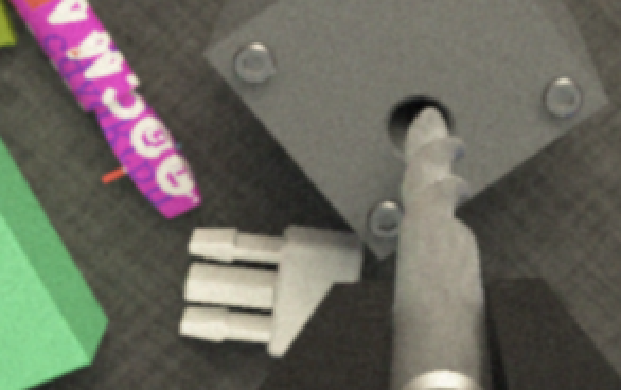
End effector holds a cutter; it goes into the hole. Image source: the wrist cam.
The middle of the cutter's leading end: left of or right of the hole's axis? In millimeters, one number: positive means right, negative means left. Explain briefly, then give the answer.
Leading end at (435, 135), hole at (419, 130)
Gap along the axis ≈ 11.1 mm
Pushed straight in, it lands at (433, 111)
Its miss has a component of 15.2 px right
Scale that way ≈ 6.33 px/mm
Offset = 15.2 / 6.33 = 2.4 mm
Final answer: 2.4
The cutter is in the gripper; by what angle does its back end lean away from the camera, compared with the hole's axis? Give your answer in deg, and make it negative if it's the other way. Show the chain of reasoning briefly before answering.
If it were straight, the cutter would be seen about 21° from end-on
It's seen about 13° from end-on
Its back end leans 21 - 13 = 8° toward the camera, so its leading end points away from the camera
Final answer: -8
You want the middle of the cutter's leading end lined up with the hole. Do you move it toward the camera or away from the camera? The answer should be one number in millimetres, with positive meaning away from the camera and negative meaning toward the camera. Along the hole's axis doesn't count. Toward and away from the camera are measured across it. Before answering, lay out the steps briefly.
Leading end at (435, 135), hole at (419, 130)
Gap along the axis ≈ 11.1 mm
Pushed straight in, it lands at (433, 111)
Its miss has a component of 18.3 px toward the camera
Scale that way ≈ 5.9 px/mm
Offset = 18.3 / 5.9 = 3.1 mm
Final answer: 3.1
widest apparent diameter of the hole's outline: 62 px
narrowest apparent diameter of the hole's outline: 57 px
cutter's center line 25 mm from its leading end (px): (435, 178)
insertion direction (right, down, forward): [-0.14, -0.34, 0.93]
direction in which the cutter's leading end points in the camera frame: [-0.12, -0.21, 0.97]
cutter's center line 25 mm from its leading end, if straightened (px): (439, 201)
